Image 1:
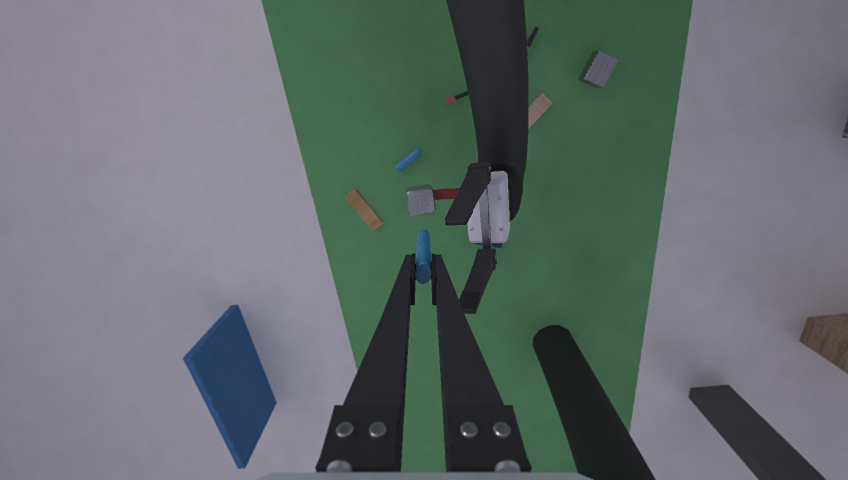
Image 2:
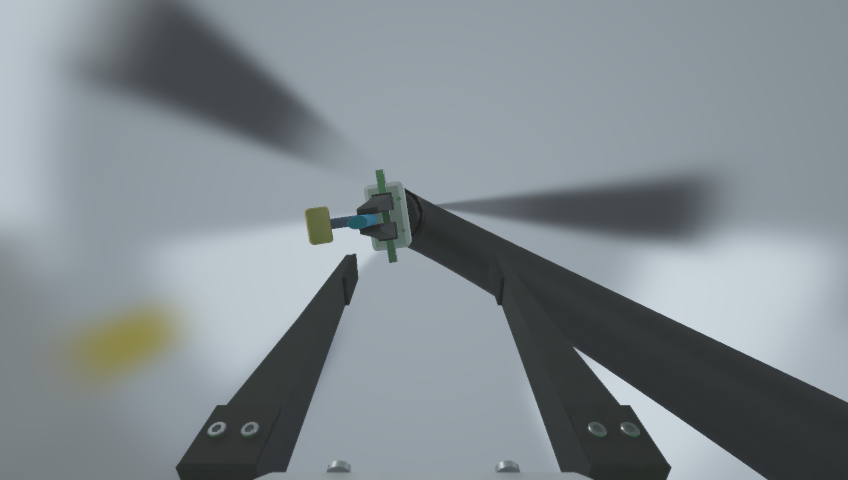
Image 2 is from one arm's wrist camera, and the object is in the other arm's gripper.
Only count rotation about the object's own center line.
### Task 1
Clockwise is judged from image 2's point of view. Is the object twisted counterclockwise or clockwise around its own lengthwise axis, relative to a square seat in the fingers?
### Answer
counterclockwise
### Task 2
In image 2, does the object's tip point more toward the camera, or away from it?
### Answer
toward
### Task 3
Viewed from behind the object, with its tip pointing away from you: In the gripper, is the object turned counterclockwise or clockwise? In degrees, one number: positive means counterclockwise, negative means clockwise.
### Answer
-5
